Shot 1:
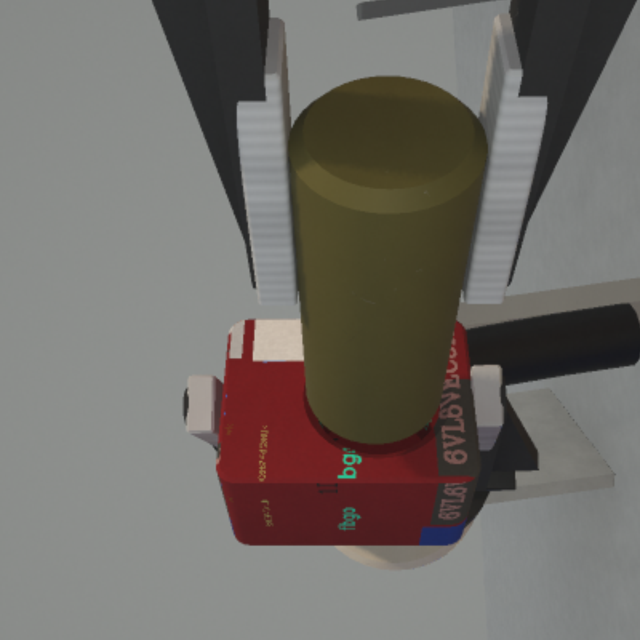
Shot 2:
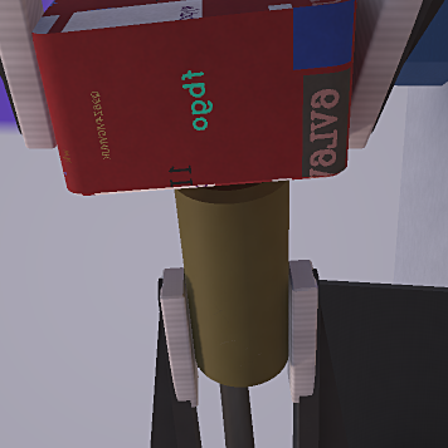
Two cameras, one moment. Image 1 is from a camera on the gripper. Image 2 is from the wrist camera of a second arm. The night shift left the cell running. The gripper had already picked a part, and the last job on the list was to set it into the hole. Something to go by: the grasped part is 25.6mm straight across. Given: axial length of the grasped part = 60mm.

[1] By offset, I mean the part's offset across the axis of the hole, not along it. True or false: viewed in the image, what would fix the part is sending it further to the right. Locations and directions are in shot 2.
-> True

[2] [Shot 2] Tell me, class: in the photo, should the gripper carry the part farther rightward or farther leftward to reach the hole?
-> It should carry it farther rightward.

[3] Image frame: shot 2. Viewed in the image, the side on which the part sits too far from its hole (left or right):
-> Left

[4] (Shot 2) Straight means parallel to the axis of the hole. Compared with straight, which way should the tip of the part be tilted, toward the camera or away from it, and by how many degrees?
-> Away from the camera, 2°

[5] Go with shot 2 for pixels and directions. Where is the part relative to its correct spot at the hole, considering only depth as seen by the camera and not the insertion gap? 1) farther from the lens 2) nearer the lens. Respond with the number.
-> 1

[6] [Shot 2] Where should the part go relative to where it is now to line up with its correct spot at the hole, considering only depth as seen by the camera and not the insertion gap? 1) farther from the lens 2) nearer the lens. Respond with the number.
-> 2
